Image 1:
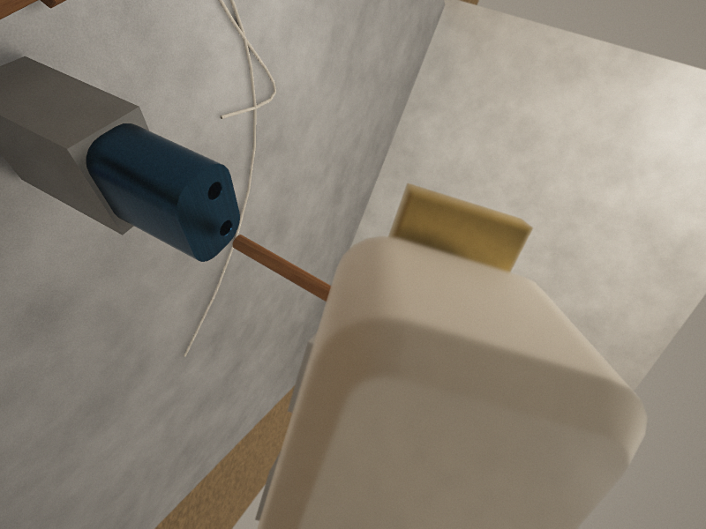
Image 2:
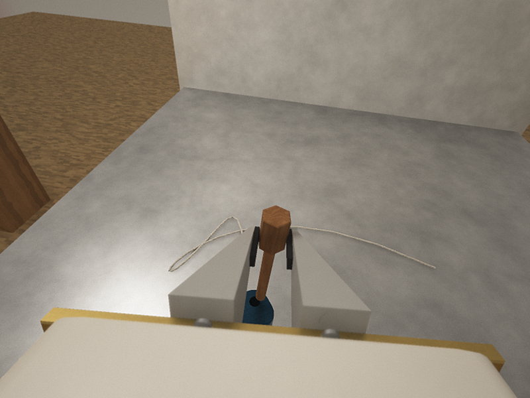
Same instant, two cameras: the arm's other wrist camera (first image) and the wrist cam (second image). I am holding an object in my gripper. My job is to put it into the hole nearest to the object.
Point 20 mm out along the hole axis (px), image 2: (256, 285)
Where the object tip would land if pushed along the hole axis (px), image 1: (225, 235)
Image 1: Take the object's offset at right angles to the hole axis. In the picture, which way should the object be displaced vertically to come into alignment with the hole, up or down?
Up
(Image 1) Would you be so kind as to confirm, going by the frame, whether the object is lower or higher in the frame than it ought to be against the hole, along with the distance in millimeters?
Lower, 2.7 mm
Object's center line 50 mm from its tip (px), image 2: (270, 249)
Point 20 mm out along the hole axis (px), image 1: (265, 248)
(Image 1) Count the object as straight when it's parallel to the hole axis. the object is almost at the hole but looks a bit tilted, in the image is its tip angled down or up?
its tip is angled up.
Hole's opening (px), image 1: (226, 228)
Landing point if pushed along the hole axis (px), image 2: (259, 301)
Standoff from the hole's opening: 0.0063 m
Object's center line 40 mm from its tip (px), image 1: (317, 287)
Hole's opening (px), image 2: (254, 301)
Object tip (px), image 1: (237, 241)
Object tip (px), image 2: (260, 296)
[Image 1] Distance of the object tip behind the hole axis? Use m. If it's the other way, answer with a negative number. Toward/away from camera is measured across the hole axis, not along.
0.0022
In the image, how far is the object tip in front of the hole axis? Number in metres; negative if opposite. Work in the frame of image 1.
-0.0022
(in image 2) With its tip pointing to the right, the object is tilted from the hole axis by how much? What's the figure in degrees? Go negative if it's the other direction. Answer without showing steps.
-3
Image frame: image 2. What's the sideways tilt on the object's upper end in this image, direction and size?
Right, 3°
